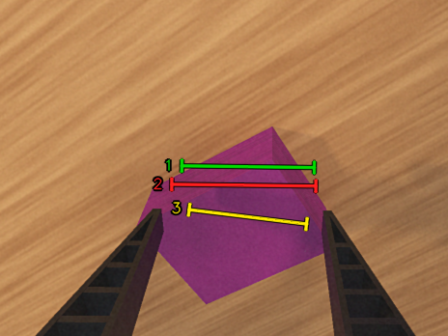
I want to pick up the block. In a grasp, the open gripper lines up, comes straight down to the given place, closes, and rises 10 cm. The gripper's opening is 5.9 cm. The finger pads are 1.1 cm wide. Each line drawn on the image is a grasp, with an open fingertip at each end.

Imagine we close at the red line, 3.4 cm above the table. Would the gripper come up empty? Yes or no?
Yes
